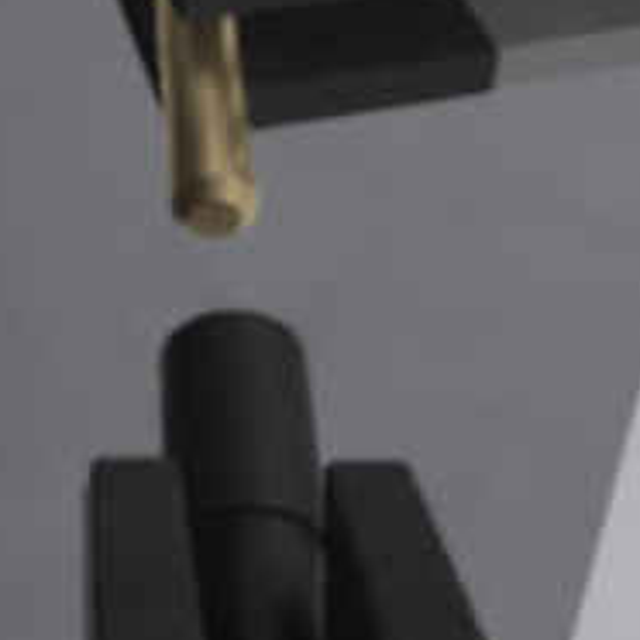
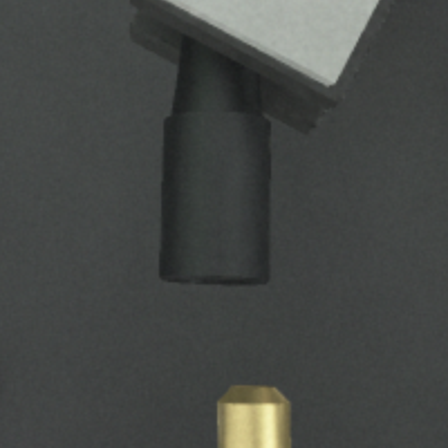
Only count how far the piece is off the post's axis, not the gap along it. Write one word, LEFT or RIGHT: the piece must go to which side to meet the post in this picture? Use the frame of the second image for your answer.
RIGHT

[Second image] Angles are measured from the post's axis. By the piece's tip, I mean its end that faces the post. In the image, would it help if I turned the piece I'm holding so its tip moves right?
Yes

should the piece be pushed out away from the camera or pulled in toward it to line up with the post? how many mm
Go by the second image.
pushed out away from the camera, 1.0 mm

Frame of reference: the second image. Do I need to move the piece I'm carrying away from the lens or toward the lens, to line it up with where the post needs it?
I need to move it away from the lens.

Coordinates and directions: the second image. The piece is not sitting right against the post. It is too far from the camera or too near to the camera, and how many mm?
Too near to the camera, by 1.0 mm.
